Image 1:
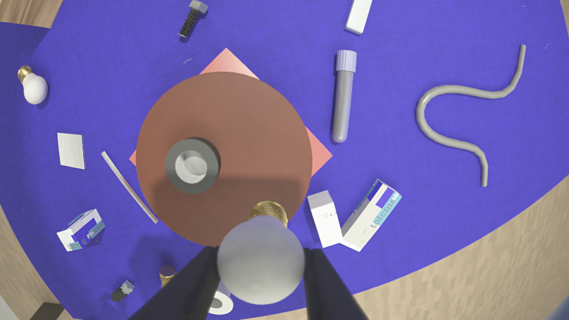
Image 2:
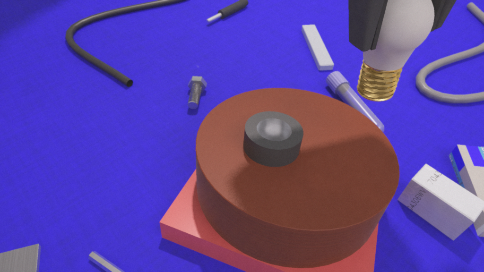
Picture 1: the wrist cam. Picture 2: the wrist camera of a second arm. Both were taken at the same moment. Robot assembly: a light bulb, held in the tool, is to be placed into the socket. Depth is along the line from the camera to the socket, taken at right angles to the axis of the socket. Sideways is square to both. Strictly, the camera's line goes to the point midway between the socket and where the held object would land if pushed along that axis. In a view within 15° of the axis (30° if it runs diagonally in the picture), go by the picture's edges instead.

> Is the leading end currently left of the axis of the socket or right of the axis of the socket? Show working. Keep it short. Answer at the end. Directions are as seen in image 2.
Leading end at x=374, y=91, socket at x=274, y=129
Gap along the axis ≈ 26.5 mm
Pushed straight in, it lands at x=358, y=133
Its miss has a component of 82.1 px right
Scale that way ≈ 1.99 px/mm
Offset = 82.1 / 1.99 = 41.3 mm
Answer: Right
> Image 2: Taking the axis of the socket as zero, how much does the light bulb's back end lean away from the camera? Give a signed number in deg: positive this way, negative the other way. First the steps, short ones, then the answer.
If it were straight, the light bulb would be seen about 60° from end-on
It's seen about 55° from end-on
Its back end leans 60 - 55 = 5° closer to the camera, so its leading end points farther from the camera
Answer: -5
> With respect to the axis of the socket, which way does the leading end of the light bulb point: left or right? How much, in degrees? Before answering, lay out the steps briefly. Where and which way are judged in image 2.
Leading end at x=374, y=91
30 mm back along its center line: x=391, y=31
If it were straight, that would be at x=398, y=30
The difference has a component of 7.2 px left
At about 2.59 px/mm, that's 7.2 / 2.59 = 2.8 mm
Its back end leans asin(2.8 / 30) = 5° that way, so its leading end points right
Answer: Right, 5 deg
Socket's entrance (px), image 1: x=190, y=167
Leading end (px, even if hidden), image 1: x=268, y=217
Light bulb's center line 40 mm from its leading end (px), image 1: x=259, y=271
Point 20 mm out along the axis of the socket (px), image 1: x=180, y=176
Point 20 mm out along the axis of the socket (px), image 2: x=279, y=97
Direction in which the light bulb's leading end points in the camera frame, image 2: [0.05, 0.71, 0.70]
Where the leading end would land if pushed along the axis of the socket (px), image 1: x=265, y=197
